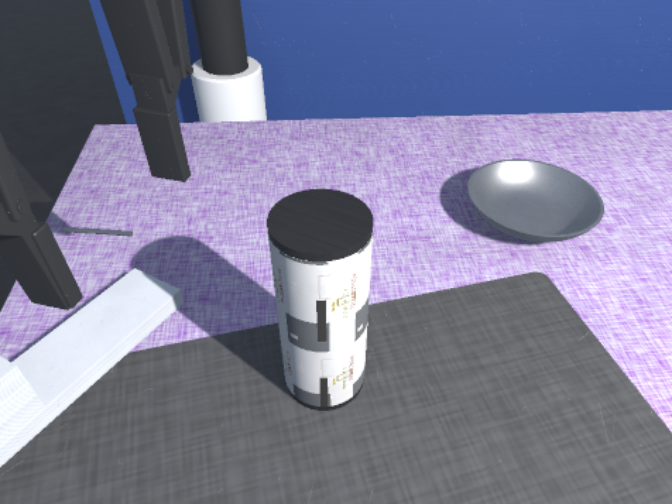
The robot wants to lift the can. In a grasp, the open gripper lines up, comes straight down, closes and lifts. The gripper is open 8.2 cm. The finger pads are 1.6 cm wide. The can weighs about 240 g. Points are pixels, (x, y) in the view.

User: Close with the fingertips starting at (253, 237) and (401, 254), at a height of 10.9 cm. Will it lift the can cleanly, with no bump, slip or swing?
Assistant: Yes.
